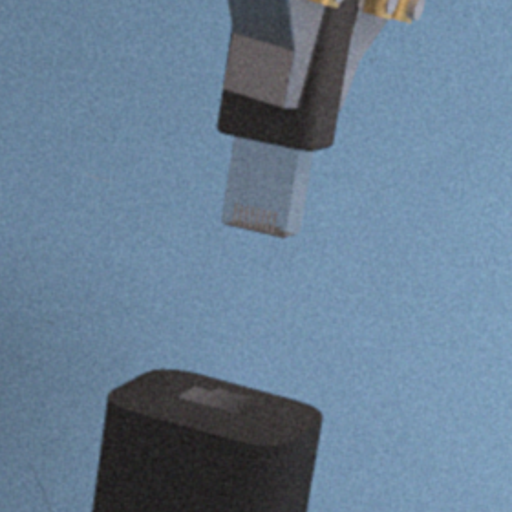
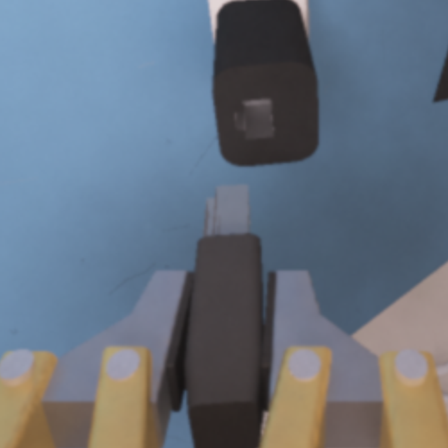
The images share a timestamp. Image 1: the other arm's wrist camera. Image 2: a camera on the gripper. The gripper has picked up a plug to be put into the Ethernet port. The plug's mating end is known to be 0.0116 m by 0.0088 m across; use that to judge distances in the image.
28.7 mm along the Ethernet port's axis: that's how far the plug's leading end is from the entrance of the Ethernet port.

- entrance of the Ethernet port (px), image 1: (219, 400)
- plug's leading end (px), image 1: (260, 229)
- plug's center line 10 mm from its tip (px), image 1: (269, 169)
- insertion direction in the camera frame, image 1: [-0.14, 0.95, 0.27]
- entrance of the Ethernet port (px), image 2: (258, 119)
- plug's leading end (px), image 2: (233, 204)
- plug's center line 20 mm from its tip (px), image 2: (230, 287)
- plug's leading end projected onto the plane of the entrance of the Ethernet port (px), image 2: (233, 121)
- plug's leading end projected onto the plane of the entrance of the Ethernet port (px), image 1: (234, 392)

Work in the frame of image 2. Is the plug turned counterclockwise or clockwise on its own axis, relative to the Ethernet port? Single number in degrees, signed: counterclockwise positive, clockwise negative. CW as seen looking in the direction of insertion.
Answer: -2

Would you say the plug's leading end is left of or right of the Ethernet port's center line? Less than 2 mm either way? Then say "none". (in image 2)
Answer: left

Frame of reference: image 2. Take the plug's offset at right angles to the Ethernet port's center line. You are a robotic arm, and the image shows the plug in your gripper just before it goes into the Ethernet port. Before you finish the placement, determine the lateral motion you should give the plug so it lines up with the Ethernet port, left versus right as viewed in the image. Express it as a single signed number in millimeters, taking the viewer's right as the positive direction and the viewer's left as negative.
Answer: +6.3 mm

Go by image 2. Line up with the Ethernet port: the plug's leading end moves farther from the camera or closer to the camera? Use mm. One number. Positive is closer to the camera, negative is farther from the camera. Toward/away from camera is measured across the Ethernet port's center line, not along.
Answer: 0.2

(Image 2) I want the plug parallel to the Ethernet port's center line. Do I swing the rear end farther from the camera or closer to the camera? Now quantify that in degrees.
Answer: 1° closer

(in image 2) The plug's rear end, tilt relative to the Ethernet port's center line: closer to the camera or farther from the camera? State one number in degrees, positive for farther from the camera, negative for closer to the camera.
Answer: 1

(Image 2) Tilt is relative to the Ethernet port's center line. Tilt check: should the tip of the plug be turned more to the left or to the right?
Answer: left

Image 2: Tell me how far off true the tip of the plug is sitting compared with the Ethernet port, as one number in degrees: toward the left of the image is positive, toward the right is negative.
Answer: -2°

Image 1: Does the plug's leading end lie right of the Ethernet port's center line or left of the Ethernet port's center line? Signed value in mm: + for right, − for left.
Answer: 2.3
